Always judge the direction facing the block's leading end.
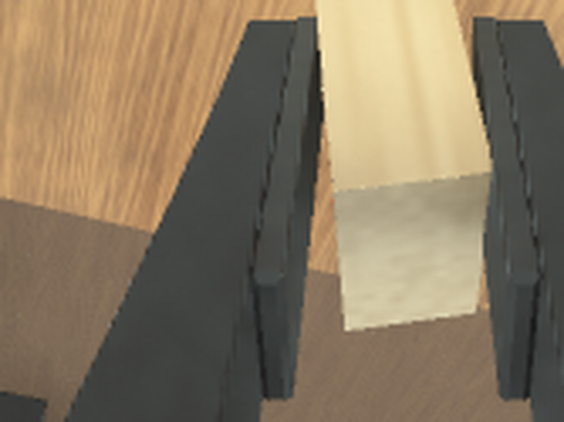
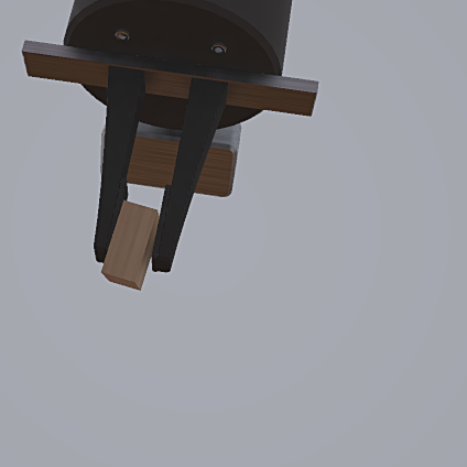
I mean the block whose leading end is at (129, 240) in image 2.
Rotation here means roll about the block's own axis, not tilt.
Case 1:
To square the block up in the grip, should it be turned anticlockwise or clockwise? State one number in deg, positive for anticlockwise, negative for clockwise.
8
